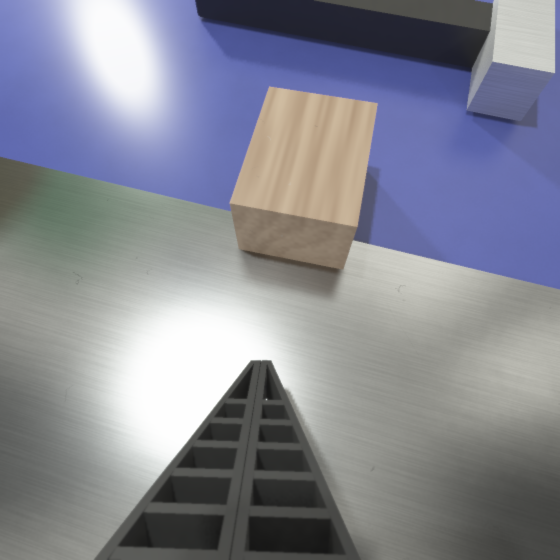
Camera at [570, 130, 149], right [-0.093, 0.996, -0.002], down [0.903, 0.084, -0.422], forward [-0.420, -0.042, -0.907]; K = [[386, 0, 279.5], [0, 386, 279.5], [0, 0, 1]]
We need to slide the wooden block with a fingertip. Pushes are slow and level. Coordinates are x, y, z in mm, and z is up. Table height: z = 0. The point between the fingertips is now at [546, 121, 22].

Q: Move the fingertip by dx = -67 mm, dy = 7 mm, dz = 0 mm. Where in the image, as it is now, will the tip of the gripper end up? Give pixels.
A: [297, 209]

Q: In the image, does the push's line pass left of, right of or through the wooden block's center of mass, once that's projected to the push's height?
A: Through it

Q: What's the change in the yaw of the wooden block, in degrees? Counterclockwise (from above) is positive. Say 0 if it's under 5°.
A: 0

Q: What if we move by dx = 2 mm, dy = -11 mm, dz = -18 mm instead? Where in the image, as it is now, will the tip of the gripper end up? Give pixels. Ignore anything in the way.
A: [234, 387]

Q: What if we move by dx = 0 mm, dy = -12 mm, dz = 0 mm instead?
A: [223, 372]
